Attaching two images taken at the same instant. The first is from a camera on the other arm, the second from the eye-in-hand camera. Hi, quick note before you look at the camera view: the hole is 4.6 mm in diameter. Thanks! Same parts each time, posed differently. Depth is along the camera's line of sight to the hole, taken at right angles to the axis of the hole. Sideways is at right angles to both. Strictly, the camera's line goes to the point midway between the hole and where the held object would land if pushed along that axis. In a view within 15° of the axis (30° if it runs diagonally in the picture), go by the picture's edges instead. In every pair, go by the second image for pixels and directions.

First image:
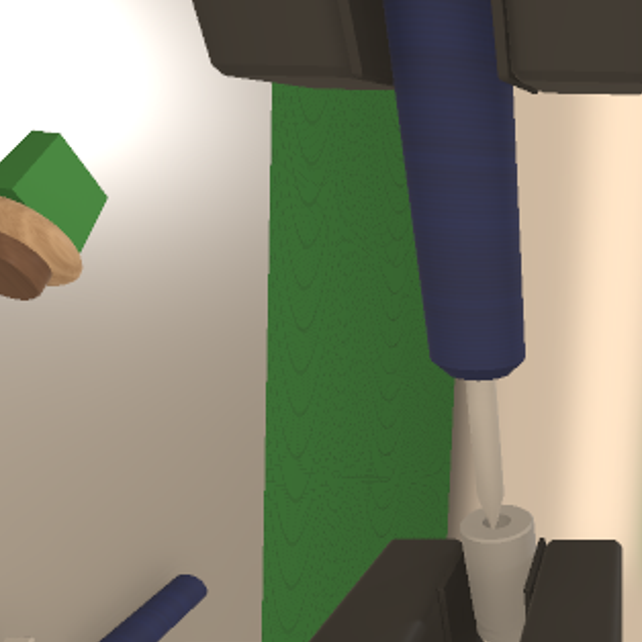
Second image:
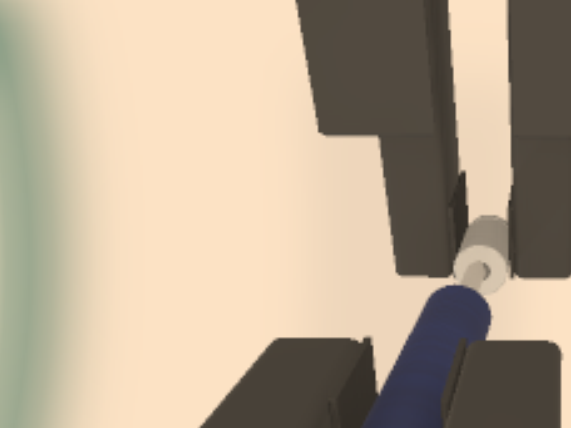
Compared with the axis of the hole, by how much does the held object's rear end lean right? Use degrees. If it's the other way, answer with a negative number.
-2
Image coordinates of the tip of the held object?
(480, 261)
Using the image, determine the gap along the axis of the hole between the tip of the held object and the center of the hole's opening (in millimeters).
0.2 mm

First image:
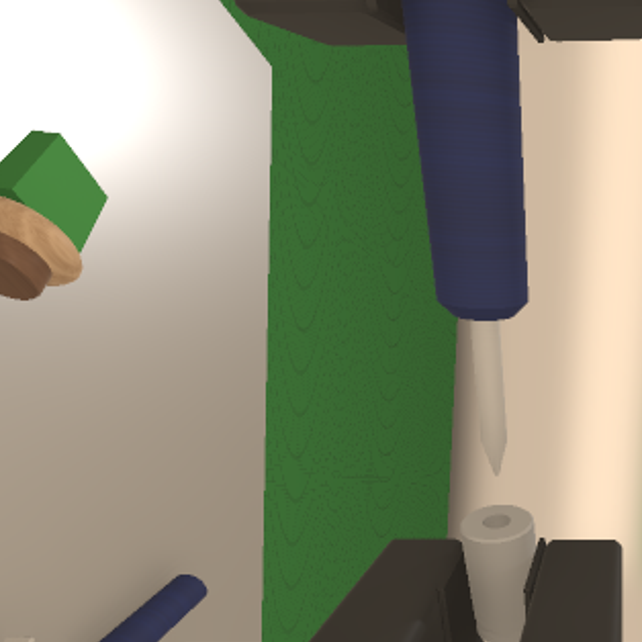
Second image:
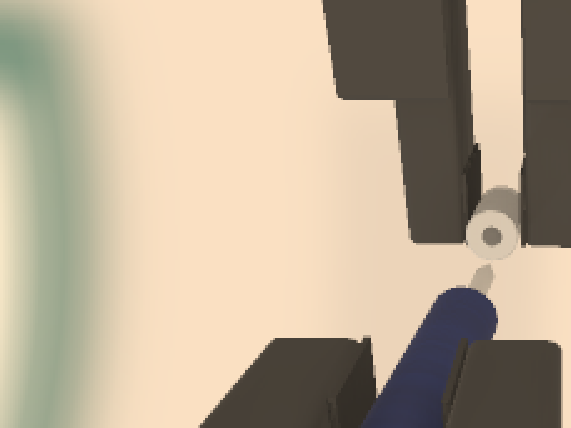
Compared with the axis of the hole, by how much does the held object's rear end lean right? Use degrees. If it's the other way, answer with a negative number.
-2
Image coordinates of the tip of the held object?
(489, 265)
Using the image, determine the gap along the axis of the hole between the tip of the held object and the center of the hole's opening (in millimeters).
6.2 mm

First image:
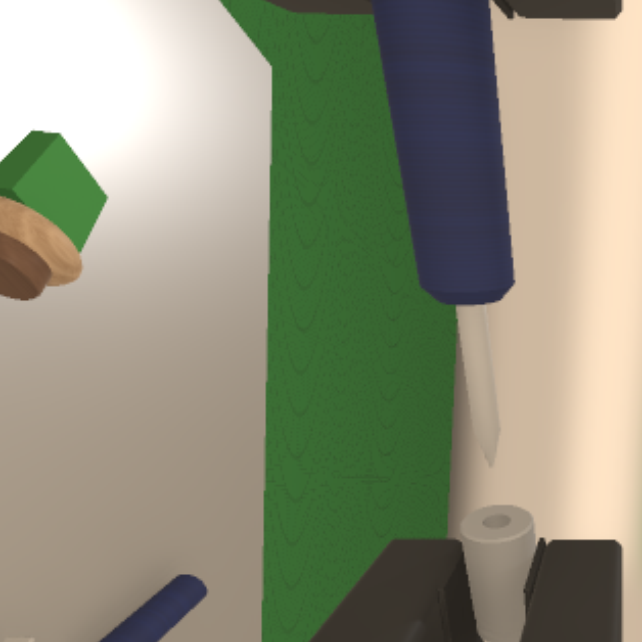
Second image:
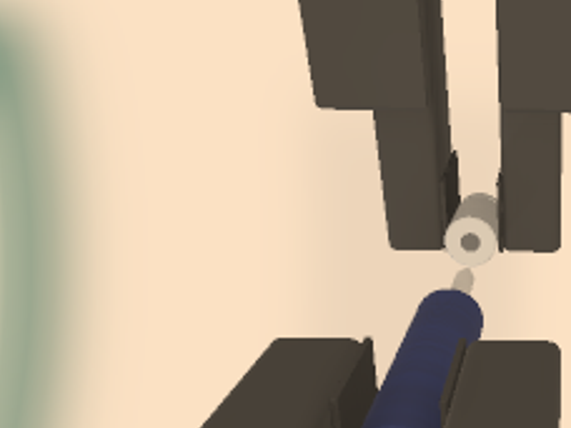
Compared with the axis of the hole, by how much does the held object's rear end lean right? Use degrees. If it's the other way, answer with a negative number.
0
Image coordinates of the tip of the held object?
(468, 268)
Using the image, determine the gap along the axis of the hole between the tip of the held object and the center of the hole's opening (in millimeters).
8.6 mm
